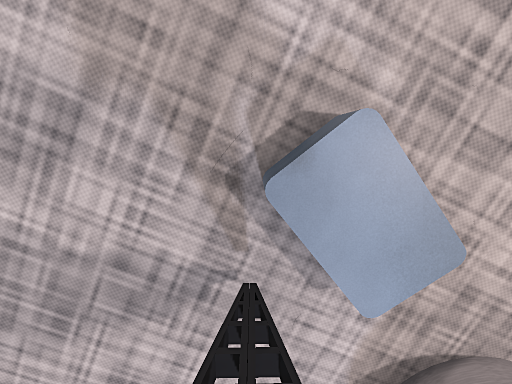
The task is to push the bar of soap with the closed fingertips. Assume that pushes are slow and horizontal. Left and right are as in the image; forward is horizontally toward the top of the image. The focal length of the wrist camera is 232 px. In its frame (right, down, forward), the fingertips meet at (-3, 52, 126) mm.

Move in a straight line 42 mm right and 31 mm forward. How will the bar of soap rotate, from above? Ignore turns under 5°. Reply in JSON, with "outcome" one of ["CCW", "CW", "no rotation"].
{"outcome": "no rotation"}

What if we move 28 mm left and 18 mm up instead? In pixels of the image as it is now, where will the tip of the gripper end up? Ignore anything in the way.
(188, 313)

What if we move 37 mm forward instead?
(249, 223)
